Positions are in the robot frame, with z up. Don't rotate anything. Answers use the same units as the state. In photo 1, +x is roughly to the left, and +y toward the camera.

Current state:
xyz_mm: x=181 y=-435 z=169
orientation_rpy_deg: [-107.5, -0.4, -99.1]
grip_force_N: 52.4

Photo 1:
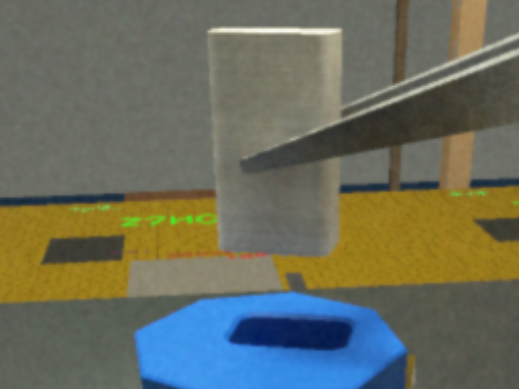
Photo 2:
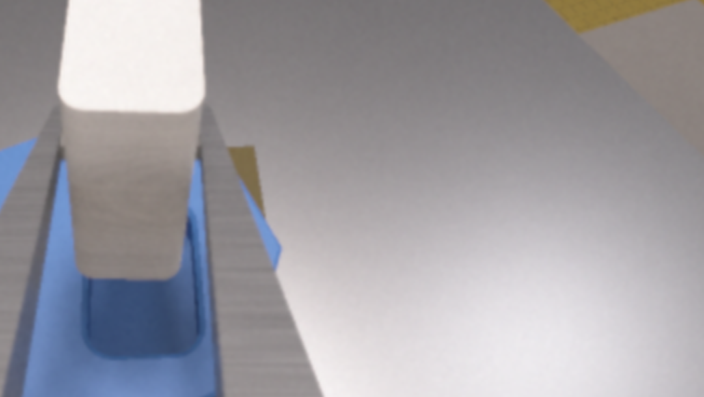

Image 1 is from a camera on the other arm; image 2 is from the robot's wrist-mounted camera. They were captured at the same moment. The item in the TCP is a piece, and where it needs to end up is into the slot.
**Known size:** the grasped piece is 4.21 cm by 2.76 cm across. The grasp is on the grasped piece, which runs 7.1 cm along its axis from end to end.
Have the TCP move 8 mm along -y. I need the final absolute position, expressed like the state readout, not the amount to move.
x=181 y=-443 z=169
